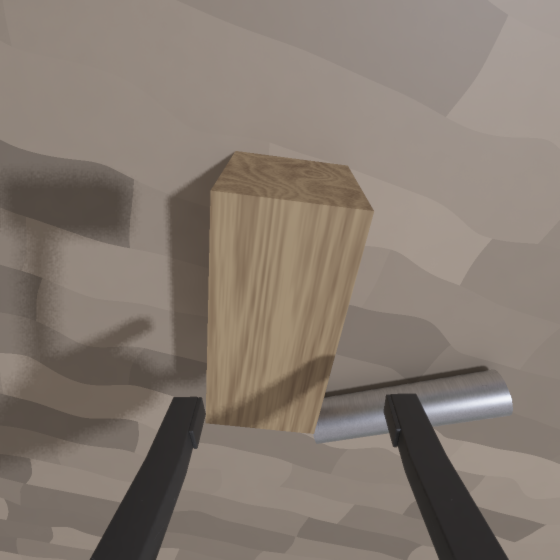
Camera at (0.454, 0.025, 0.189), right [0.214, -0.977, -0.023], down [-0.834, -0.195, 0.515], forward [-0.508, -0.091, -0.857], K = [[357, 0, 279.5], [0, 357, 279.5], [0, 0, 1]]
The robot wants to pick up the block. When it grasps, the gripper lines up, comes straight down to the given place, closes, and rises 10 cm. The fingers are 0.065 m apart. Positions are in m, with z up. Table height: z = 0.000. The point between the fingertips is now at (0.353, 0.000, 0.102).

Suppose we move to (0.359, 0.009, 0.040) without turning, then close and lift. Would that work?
Yes
